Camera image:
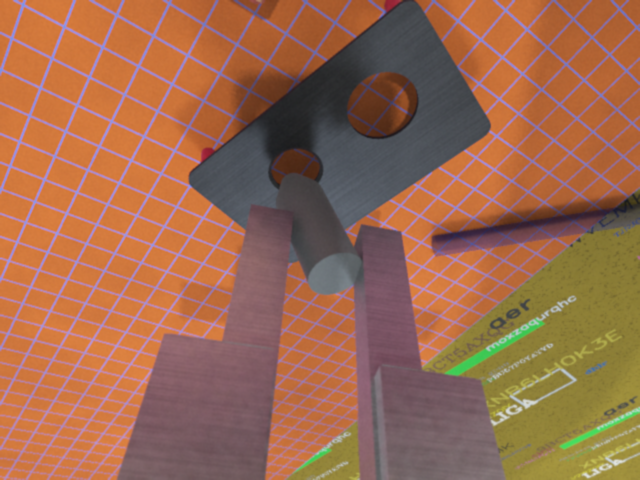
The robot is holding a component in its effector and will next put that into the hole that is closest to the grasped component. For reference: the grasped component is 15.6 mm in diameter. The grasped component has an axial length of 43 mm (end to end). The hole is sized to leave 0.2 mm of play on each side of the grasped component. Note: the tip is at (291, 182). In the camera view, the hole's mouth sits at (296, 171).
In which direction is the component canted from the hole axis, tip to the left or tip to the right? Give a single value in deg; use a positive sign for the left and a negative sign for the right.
+10
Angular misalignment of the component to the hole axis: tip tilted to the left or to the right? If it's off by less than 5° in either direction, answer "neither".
Left
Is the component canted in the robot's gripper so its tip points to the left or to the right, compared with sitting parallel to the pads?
Left
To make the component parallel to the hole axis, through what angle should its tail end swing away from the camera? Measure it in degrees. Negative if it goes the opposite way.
-3
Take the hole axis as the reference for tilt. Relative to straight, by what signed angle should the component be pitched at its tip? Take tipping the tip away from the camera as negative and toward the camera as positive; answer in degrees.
-3°
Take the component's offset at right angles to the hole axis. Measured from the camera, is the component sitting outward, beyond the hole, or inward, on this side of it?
Outward
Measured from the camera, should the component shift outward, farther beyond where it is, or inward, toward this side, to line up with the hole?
Inward
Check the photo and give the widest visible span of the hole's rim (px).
48 px
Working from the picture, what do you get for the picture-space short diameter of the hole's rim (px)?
40 px
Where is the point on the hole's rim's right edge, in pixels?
(319, 167)
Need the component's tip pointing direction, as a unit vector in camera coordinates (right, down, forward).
[-0.32, -0.65, 0.69]
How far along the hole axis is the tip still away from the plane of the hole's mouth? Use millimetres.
3.7 mm
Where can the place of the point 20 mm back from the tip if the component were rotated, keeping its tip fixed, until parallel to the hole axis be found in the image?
(298, 220)
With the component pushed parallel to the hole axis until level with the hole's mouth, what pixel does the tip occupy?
(290, 175)
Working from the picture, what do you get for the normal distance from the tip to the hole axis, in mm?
2.3 mm
